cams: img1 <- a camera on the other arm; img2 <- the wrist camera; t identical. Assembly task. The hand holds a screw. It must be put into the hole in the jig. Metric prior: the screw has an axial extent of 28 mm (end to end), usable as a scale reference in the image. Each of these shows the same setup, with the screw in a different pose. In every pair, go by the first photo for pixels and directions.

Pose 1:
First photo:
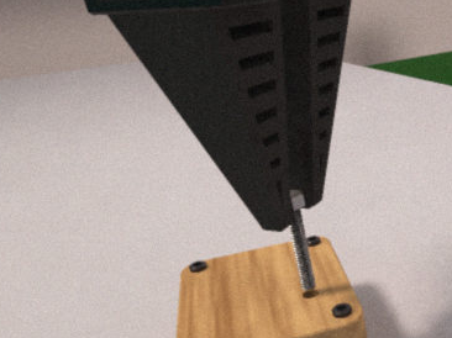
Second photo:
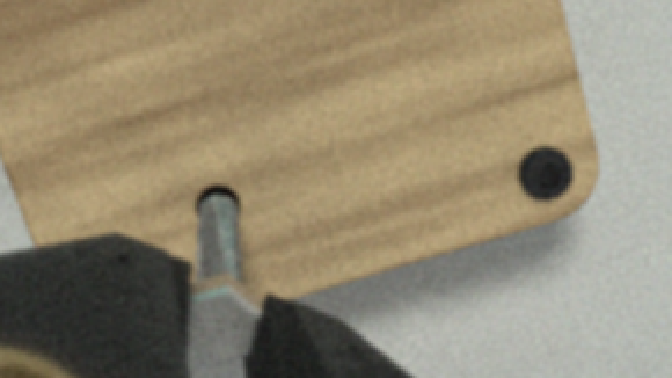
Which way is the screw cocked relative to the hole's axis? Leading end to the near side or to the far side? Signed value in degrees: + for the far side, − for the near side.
0
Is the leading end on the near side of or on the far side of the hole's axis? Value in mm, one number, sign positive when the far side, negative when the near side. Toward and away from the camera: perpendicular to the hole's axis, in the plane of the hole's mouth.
0.0
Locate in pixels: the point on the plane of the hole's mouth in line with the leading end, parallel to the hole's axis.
(310, 293)

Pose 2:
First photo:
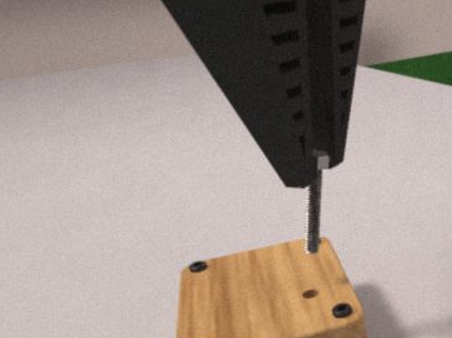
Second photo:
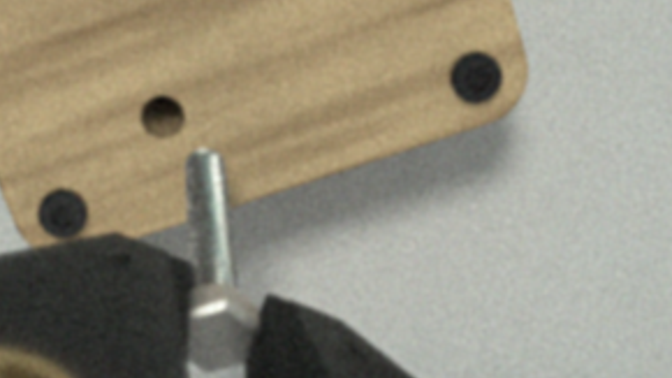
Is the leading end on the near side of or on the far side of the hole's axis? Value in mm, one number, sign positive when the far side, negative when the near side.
3.9
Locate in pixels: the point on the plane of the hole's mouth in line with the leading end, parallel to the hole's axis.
(318, 285)

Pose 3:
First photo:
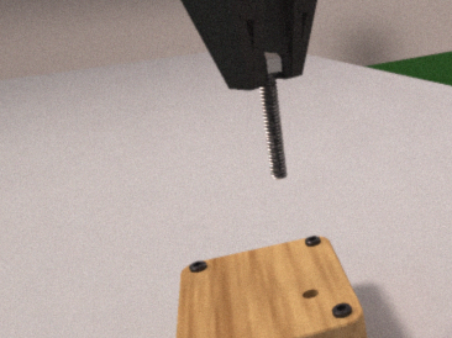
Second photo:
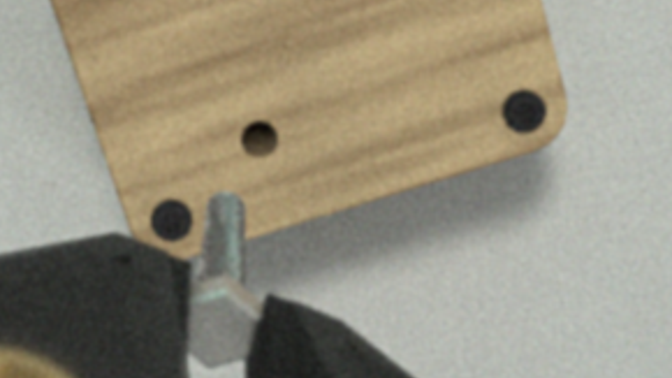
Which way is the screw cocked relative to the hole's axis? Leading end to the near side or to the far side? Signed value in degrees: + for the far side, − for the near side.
3
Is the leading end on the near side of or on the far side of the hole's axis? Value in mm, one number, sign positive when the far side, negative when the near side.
-3.7
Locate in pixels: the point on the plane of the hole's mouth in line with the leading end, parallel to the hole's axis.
(306, 302)
